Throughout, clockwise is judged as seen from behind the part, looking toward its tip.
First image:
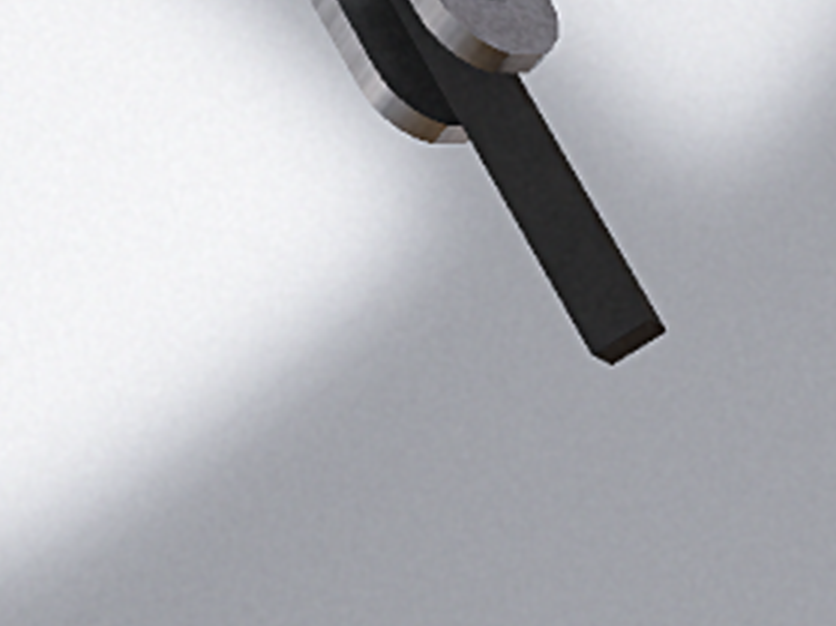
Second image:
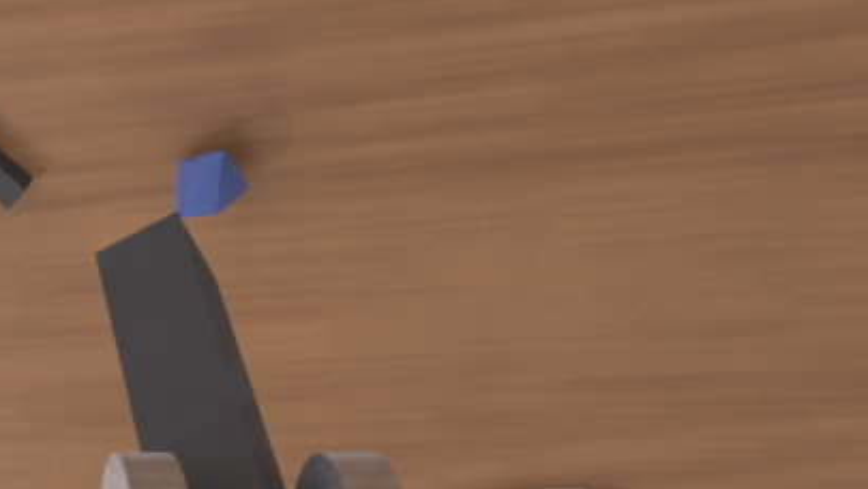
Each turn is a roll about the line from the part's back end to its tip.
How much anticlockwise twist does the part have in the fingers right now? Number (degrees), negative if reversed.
32

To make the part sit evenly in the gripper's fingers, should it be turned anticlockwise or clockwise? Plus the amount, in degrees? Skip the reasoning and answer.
clockwise, 32 degrees
